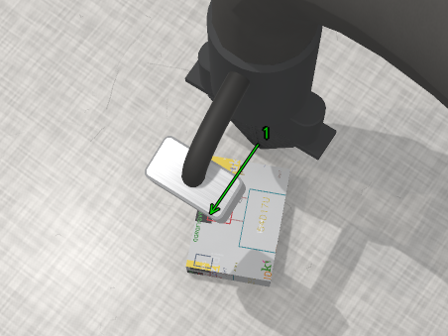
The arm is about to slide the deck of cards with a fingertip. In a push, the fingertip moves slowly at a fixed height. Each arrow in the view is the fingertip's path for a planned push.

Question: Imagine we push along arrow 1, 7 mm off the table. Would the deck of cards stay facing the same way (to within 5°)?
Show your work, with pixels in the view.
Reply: The push goes from (258, 144) to (210, 213).
In the view, it goes mostly down.
The center of mass is at (238, 220).
The push's line passes left of the center of mass.
Pushing down, left of the center of mass, turns it counterclockwise.
Answer: No.
